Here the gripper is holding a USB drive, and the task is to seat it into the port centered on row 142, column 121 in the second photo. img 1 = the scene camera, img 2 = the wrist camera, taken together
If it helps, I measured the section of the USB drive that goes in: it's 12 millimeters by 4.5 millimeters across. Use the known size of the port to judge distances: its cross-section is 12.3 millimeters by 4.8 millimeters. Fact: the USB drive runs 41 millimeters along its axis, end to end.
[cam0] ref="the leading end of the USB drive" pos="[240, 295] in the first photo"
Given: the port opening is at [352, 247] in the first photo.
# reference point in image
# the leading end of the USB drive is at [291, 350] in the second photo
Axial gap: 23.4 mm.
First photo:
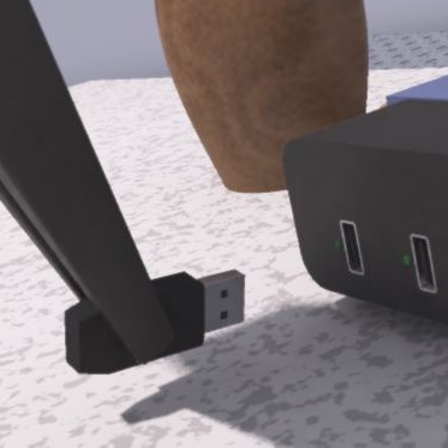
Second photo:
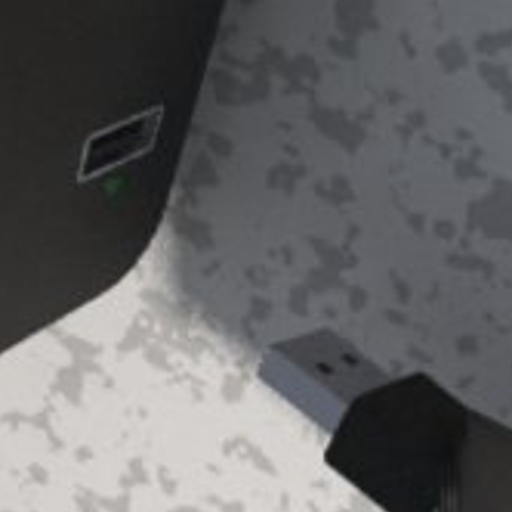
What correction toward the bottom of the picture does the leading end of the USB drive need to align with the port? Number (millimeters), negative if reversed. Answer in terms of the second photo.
-9
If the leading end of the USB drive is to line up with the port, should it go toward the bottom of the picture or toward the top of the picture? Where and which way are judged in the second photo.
Up
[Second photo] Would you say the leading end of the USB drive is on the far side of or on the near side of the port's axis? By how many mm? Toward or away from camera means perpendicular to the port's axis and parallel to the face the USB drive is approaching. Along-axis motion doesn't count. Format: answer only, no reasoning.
13 mm to the far side
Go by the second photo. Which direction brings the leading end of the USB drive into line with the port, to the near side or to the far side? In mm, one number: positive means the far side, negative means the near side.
-13
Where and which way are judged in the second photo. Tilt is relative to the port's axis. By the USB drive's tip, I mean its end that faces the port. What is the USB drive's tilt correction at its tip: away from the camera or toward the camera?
The tip needs 6° toward the camera.
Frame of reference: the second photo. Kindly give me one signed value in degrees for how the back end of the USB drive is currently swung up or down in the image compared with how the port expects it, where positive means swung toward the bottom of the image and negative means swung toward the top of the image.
+5°
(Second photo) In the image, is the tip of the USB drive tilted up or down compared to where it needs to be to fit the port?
up
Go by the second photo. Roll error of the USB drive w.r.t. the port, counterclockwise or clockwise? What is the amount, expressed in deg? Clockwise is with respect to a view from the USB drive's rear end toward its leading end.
10° clockwise
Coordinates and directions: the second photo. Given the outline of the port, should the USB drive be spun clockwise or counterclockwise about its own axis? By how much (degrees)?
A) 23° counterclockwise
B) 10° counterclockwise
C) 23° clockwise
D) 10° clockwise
B
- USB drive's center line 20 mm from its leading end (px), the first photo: [162, 316]
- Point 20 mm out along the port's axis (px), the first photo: [284, 278]
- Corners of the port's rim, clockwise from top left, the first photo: [341, 221], [354, 224], [363, 273], [350, 270]
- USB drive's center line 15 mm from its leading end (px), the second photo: [391, 429]
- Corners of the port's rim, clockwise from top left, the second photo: [89, 139], [160, 107], [150, 145], [80, 178]
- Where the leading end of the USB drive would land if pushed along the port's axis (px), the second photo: [121, 241]
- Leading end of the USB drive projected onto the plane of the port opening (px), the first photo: [318, 259]
